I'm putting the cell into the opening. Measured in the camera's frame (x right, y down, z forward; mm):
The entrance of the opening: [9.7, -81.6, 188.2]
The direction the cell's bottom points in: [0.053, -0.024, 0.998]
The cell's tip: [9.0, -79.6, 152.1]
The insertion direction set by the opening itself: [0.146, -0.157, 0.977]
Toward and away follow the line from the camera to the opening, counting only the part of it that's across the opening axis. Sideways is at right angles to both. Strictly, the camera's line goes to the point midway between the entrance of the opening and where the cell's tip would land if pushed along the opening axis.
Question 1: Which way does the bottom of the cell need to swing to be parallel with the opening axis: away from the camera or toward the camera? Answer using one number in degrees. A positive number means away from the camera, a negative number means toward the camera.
6
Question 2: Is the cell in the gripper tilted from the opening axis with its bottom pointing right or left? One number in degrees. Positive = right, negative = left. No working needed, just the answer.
-7
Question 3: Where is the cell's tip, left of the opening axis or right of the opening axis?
right
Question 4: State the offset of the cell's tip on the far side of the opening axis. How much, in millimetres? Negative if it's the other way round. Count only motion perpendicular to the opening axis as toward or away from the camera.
2.1
